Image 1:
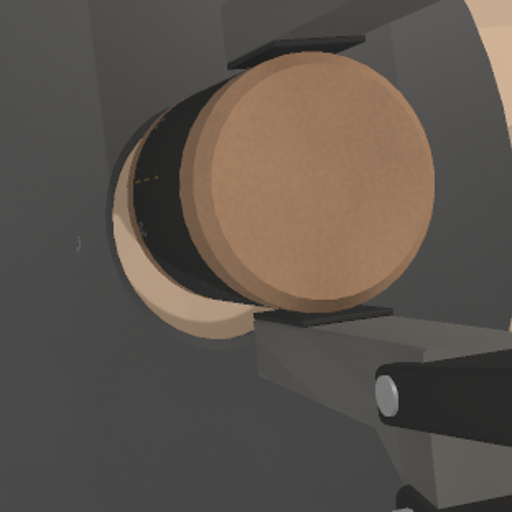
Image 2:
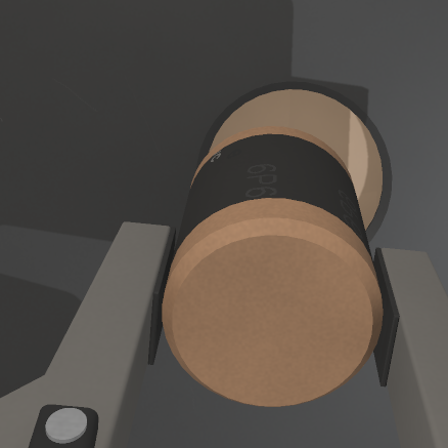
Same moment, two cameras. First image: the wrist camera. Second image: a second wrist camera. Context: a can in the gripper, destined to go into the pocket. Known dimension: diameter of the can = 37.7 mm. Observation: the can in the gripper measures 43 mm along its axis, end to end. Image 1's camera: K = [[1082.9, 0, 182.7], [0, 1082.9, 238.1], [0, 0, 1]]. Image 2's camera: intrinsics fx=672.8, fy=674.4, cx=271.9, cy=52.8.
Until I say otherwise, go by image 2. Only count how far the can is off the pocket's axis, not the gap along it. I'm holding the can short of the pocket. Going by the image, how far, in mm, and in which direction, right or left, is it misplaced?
5 mm, left

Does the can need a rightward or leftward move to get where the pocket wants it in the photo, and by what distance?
Rightward, 5 mm

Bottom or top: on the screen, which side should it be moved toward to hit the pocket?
top

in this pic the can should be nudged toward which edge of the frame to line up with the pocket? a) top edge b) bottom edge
a

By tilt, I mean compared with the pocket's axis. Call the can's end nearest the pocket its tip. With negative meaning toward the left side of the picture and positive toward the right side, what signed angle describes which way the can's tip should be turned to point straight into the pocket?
+3.2°

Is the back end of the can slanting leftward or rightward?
It slants rightward.

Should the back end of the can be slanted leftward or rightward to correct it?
It should be slanted leftward.

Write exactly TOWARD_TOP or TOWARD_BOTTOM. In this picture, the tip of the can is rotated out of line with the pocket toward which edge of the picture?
TOWARD_TOP

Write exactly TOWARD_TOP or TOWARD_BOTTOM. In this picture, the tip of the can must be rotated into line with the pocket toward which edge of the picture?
TOWARD_BOTTOM
